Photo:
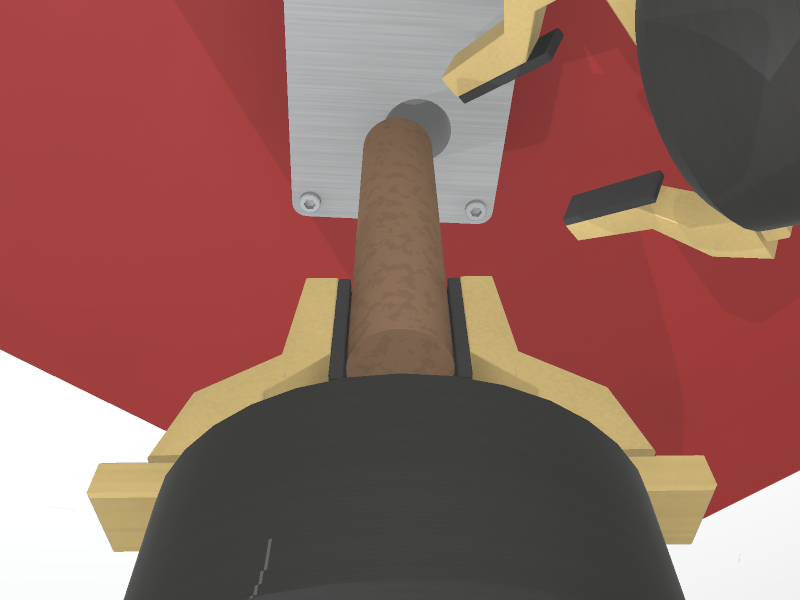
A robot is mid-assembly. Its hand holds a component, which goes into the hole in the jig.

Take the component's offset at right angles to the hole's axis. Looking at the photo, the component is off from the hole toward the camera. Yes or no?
No

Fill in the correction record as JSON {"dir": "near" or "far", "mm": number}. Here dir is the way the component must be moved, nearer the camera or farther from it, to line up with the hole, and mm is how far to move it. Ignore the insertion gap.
{"dir": "near", "mm": 1}

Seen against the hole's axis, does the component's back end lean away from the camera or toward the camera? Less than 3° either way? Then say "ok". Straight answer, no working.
ok

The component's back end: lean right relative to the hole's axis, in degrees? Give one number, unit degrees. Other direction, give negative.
0.0
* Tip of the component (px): (397, 150)
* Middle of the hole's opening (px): (417, 131)
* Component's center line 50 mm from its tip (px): (398, 249)
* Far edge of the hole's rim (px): (418, 162)
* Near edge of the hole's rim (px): (416, 99)
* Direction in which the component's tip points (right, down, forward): [-0.01, -0.61, 0.79]
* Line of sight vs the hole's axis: 25.2°
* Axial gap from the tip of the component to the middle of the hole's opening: 8 mm
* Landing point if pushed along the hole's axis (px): (397, 136)
